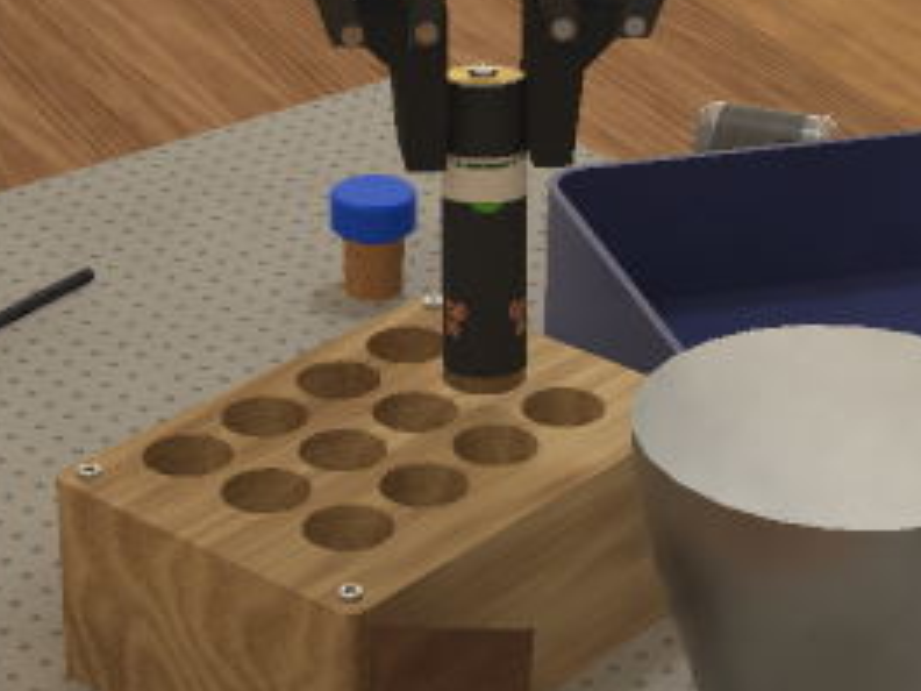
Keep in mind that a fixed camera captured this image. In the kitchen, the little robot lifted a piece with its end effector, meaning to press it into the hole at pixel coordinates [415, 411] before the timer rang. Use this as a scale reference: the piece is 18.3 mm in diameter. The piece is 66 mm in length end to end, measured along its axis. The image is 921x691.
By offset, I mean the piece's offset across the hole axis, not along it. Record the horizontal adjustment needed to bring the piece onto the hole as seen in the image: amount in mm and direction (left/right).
15.0 mm left
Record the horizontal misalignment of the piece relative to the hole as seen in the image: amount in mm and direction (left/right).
15.0 mm right
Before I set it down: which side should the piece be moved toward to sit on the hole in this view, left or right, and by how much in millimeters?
Left, 15.0 millimeters
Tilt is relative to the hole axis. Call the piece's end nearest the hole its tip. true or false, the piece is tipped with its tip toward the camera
true
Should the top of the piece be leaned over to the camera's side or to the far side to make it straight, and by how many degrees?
To the camera's side, 9 degrees.
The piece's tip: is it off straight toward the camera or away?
Toward, by 9°.
